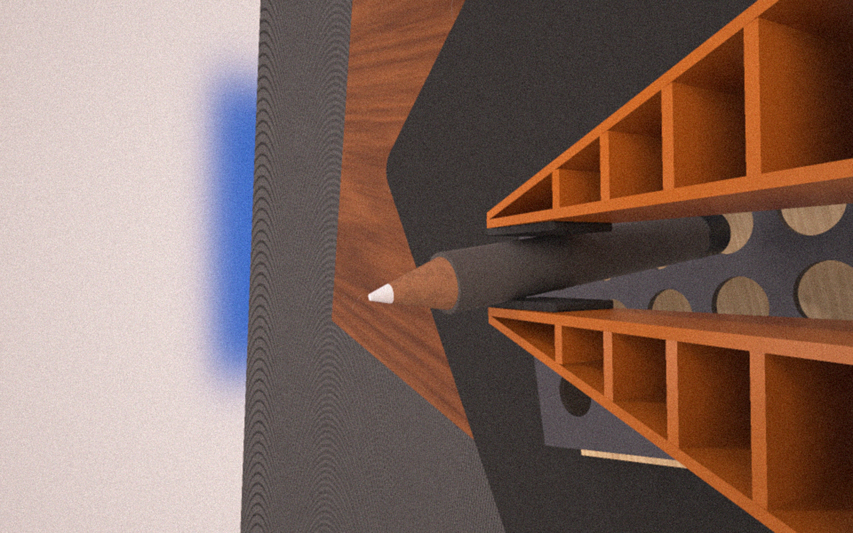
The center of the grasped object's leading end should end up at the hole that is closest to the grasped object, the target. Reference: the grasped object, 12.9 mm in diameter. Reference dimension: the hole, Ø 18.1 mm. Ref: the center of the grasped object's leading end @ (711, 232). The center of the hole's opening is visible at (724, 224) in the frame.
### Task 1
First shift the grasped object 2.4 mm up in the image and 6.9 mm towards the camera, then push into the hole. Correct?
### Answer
No. That move goes the wrong way. Swing the grasped object's rear end 8° up in the image, pivoting on its leading end. Move the grasped object 2.4 mm up in the image and 6.9 mm away from the camera. Then guide it straight in.
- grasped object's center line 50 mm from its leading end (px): (580, 257)
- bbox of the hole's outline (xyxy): [697, 194, 753, 254]
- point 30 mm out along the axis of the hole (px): (656, 221)
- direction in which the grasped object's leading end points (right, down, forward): [0.85, -0.15, 0.50]
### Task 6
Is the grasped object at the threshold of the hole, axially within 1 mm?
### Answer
no
